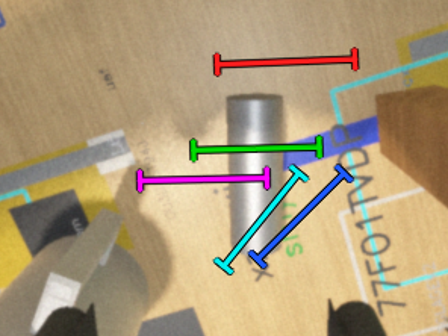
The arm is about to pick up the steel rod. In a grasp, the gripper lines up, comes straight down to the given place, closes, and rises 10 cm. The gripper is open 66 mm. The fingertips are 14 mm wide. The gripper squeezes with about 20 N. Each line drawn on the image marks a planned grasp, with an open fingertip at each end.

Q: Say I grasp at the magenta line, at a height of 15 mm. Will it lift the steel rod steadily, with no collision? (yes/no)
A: no
